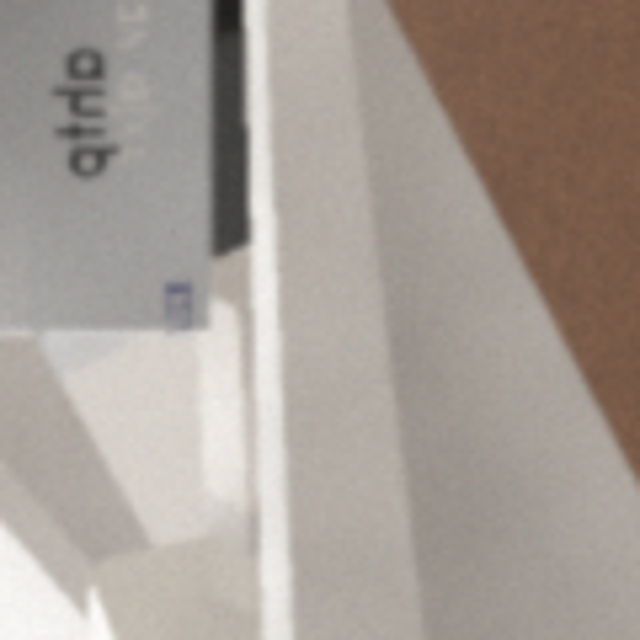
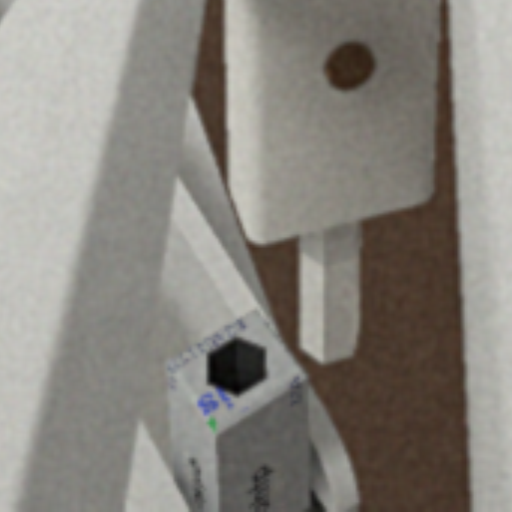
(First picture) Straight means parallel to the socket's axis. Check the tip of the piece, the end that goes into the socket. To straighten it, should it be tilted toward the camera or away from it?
Toward the camera
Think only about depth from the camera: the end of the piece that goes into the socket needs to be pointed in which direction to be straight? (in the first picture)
Toward the camera
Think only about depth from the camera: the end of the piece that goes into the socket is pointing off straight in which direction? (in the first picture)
Away from the camera
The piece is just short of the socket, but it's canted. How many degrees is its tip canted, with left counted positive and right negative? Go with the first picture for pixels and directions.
+2°
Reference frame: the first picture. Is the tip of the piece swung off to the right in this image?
No.
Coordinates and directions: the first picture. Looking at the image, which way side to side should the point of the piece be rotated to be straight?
Right
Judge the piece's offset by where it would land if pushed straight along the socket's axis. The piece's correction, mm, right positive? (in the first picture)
-6.4 mm
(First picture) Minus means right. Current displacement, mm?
-6.4 mm
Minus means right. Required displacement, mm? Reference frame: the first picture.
6.4 mm
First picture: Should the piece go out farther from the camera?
No
